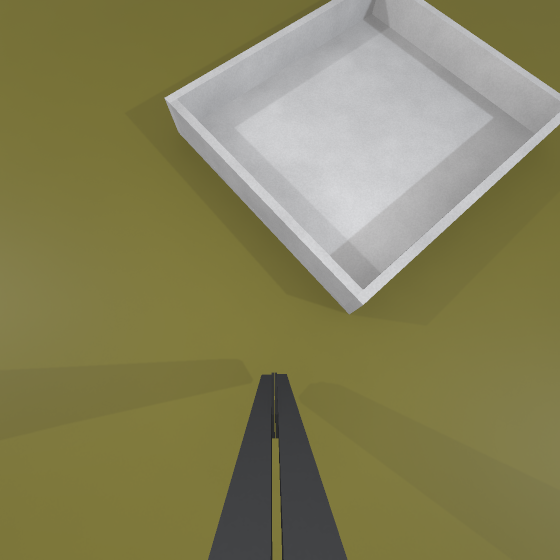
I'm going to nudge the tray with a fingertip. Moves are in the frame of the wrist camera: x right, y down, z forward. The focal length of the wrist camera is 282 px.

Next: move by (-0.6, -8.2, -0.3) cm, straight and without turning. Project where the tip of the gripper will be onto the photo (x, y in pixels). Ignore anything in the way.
(255, 153)

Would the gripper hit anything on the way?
No

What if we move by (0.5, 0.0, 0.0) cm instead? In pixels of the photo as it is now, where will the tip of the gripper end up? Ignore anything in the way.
(288, 382)
